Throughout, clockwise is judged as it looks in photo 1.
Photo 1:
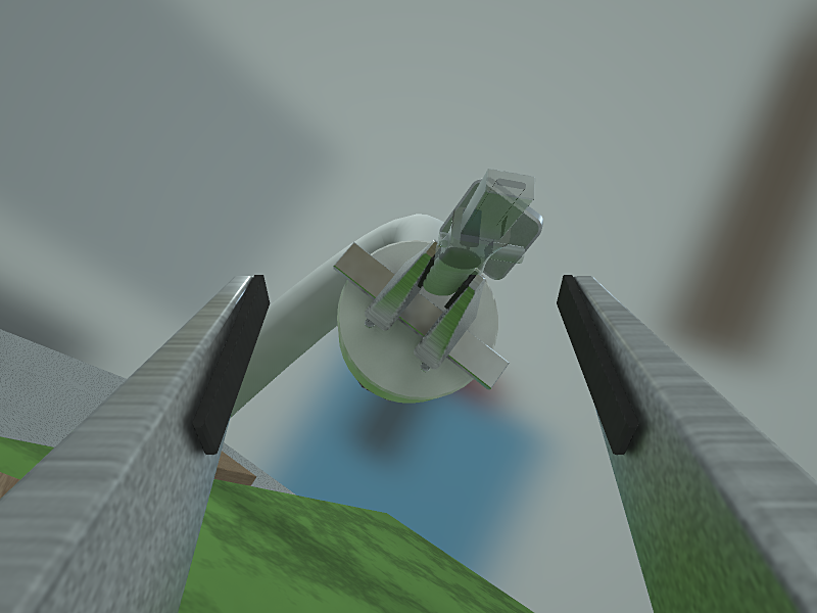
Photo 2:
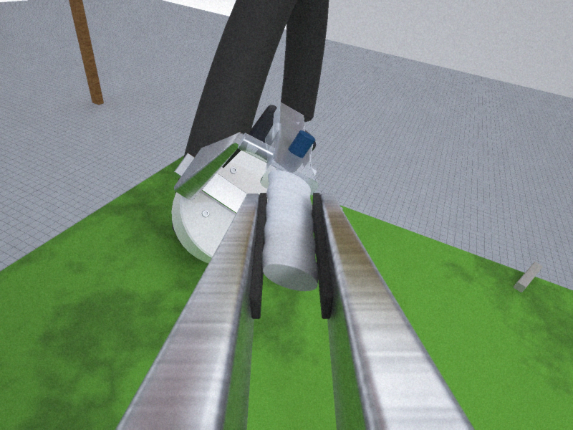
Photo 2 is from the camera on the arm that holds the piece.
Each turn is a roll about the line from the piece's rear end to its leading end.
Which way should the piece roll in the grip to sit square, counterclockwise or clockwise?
Clockwise
